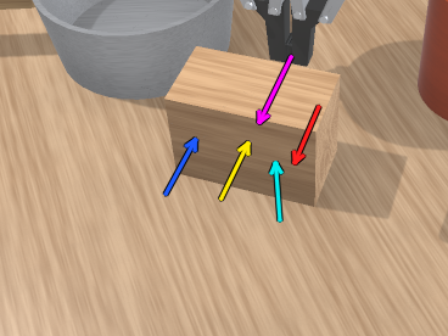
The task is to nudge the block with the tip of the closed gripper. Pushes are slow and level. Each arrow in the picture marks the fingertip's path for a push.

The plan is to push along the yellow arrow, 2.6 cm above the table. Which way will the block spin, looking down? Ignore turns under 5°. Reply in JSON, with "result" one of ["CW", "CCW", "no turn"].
{"result": "no turn"}
